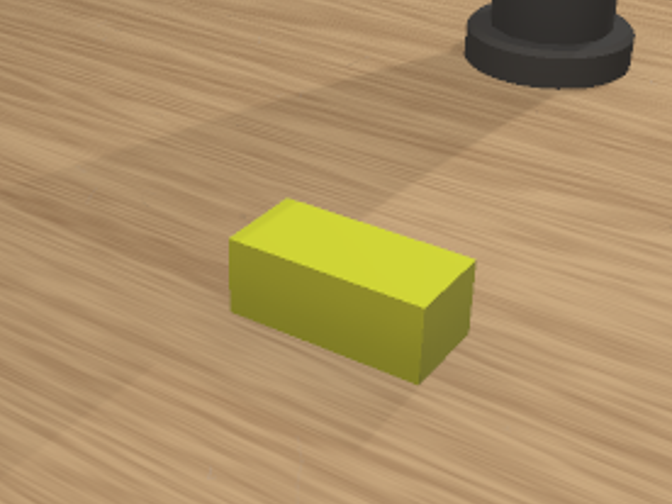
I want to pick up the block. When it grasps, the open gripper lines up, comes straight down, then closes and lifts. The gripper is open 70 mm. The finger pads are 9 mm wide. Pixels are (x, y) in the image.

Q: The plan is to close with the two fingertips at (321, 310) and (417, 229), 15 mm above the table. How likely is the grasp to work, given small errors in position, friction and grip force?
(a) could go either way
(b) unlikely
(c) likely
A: a
